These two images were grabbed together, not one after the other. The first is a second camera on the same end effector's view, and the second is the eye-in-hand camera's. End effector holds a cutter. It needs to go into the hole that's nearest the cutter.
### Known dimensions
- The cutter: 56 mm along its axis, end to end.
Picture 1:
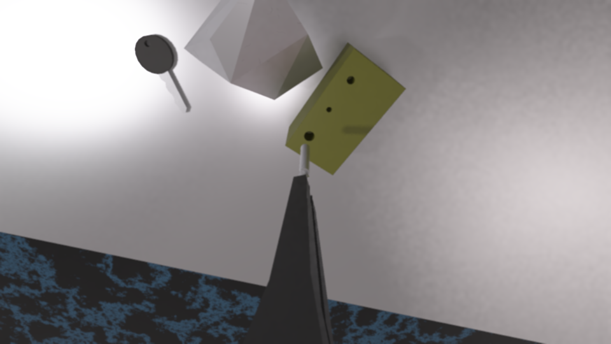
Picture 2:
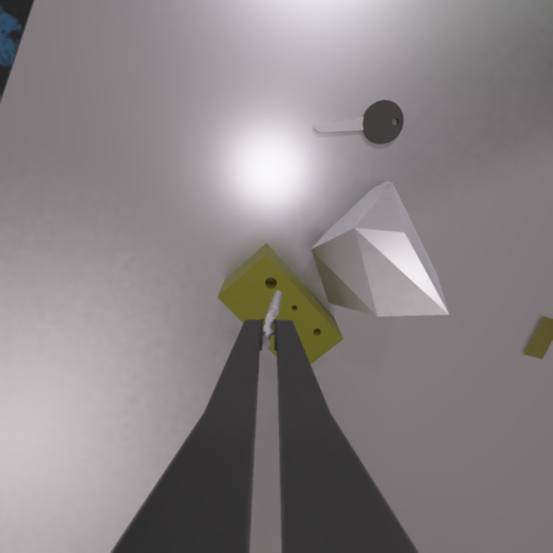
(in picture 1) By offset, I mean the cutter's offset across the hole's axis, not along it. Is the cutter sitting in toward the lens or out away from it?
in
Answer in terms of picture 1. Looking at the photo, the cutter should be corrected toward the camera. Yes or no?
No
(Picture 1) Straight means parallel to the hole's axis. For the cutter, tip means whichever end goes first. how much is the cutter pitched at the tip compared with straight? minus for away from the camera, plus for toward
+5°
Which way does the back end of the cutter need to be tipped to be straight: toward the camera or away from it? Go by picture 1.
The back end needs to be tipped toward the camera.
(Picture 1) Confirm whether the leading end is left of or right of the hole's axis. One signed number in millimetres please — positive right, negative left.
-2.0
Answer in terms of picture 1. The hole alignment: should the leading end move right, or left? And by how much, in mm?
2.0 mm right
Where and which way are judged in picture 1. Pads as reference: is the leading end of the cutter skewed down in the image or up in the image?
Up
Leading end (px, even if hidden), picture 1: (305, 147)
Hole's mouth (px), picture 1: (309, 136)
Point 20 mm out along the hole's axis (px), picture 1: (308, 149)
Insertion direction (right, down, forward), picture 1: [0.02, -0.48, 0.87]
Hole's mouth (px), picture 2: (271, 283)
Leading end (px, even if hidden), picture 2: (277, 294)
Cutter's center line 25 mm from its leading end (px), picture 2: (273, 311)
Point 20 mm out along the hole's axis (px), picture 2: (271, 294)
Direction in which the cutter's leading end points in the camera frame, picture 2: [0.07, -0.26, 0.96]
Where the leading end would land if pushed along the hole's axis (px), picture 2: (276, 281)
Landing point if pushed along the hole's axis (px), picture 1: (306, 131)
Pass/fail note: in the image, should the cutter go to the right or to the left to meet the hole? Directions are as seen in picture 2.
To the left
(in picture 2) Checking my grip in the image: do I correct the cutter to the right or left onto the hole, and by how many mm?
Left, 3.3 mm
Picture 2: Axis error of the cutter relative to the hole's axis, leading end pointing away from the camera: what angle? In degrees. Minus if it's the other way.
2
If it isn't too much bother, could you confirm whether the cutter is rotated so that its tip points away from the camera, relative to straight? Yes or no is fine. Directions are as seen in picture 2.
Yes
